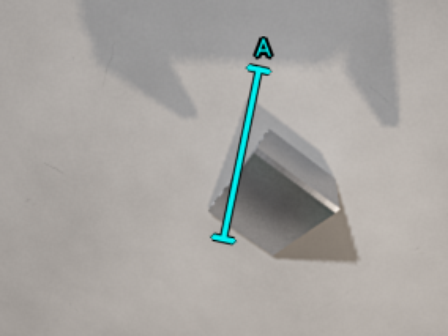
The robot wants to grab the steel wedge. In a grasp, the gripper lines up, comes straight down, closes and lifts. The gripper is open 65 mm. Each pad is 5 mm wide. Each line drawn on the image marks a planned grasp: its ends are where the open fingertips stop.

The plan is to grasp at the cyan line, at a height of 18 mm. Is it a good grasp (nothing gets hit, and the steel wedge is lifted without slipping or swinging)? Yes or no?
No
